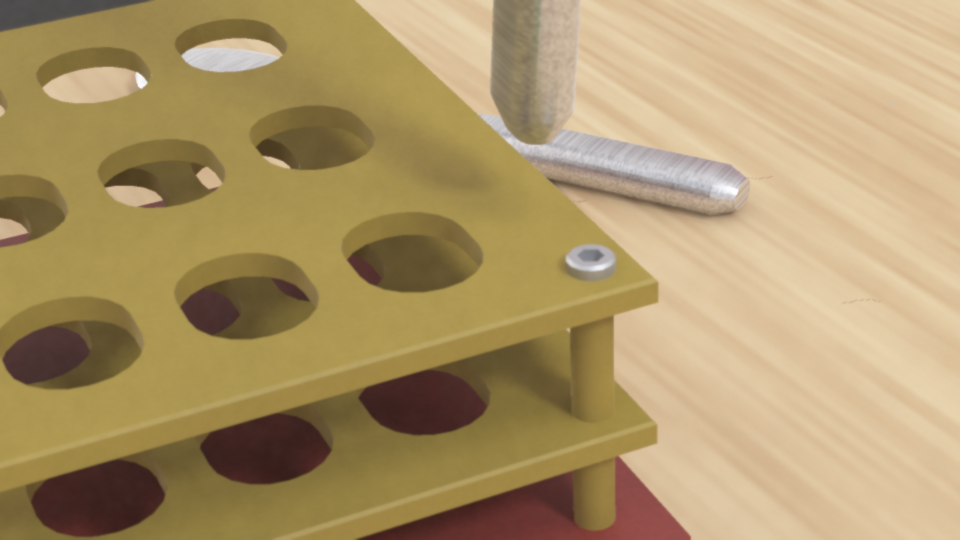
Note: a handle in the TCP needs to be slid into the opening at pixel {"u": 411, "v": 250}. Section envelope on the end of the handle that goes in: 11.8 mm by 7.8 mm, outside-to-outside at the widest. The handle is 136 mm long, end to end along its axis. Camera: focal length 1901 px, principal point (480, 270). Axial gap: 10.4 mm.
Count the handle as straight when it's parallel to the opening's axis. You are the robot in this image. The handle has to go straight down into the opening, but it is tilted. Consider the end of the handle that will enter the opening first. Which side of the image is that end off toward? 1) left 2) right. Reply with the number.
1
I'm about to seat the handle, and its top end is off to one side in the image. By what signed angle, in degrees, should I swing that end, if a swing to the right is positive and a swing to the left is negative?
-4.0°
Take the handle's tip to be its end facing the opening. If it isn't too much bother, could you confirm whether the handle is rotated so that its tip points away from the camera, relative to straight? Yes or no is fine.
Yes
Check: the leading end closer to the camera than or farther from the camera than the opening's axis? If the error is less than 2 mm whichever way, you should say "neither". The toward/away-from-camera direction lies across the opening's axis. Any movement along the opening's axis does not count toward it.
farther
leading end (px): (530, 130)
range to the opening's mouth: 21.7 cm
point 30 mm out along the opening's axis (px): (394, 6)
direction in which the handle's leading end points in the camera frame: [-0.03, 0.83, 0.55]
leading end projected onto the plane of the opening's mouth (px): (532, 209)
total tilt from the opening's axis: 4.8°
